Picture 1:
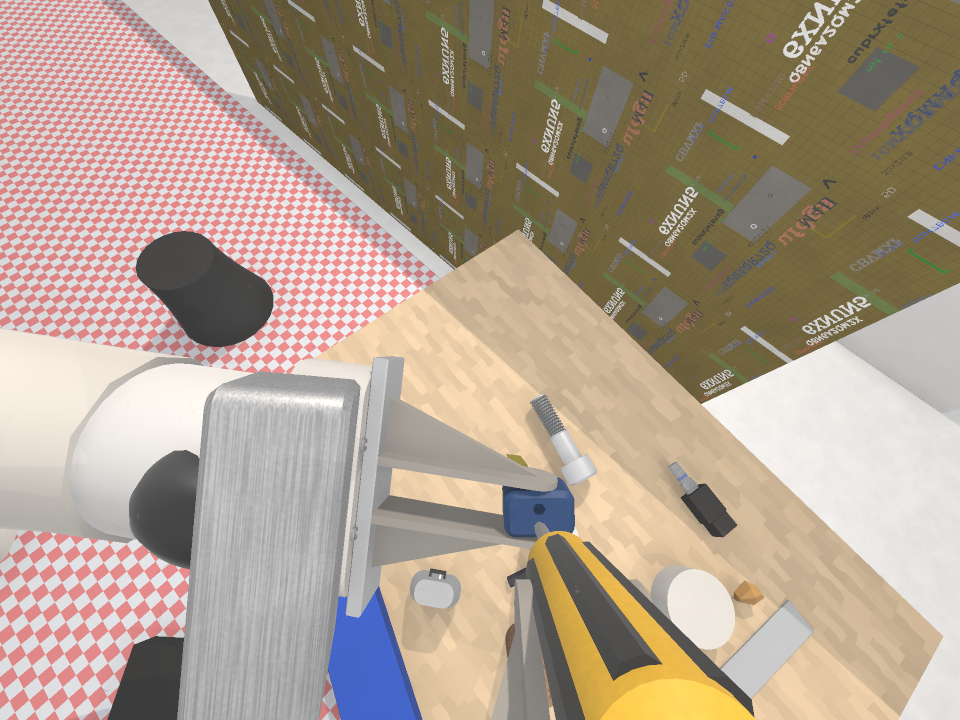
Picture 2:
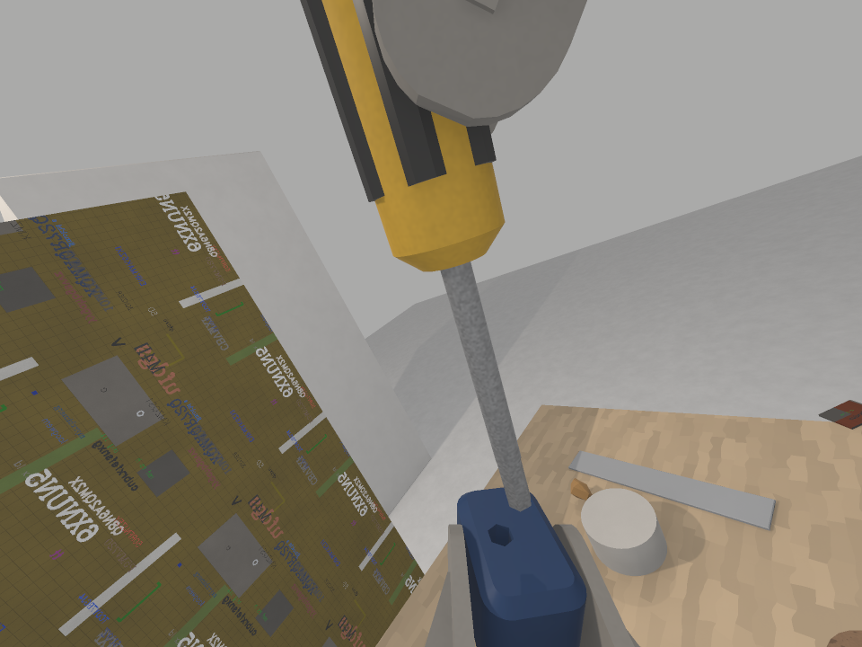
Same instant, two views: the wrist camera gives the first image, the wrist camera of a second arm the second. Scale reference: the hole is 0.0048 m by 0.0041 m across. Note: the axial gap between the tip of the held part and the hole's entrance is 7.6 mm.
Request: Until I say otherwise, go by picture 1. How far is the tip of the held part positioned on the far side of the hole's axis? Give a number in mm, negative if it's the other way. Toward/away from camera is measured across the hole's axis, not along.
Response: 2.6

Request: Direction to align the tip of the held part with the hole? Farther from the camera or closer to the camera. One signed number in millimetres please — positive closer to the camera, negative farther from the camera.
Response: 2.6

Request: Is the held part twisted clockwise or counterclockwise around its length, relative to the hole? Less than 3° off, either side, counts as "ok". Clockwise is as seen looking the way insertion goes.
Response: clockwise

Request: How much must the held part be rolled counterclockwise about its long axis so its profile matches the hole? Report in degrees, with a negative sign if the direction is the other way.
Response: 21

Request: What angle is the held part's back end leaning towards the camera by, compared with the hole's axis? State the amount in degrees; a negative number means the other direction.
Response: 16

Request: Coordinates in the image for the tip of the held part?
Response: (539, 527)

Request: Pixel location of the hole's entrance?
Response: (539, 509)

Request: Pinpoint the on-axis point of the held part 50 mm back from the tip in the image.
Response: (563, 572)

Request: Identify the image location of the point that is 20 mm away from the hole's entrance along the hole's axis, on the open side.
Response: (548, 537)

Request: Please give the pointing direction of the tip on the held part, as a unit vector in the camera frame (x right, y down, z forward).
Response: [0.05, 0.25, 0.97]

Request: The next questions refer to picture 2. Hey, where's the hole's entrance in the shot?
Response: (500, 534)

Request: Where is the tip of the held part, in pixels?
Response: (520, 502)

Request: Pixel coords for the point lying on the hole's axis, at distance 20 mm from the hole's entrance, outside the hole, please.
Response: (505, 439)

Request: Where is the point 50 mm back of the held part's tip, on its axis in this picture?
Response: (441, 215)

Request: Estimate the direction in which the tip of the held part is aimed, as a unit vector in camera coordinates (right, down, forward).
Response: [0.29, 0.90, 0.32]

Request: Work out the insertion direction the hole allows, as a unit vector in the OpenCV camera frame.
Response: [0.02, 0.97, 0.26]

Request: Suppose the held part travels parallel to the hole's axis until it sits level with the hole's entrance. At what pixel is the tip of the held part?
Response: (518, 536)

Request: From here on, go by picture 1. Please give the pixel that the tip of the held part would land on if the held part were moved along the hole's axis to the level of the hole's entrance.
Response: (536, 517)
